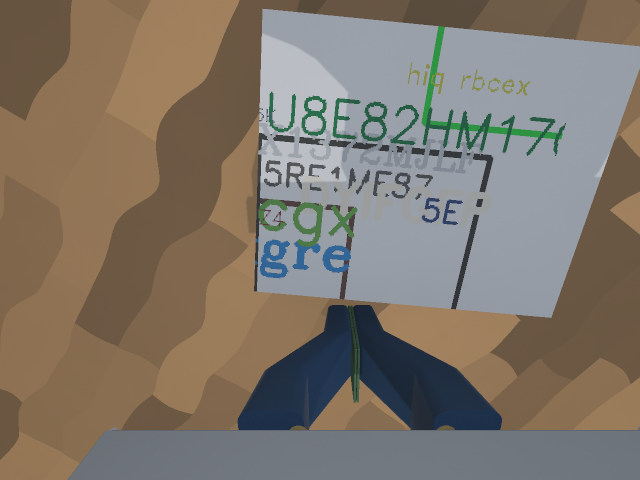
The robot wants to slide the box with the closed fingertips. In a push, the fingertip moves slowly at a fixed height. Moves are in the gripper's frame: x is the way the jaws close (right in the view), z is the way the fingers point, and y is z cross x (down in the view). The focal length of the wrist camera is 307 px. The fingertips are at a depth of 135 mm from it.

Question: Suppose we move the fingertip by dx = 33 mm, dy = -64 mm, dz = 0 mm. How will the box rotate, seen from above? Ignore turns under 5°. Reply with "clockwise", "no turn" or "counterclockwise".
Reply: counterclockwise
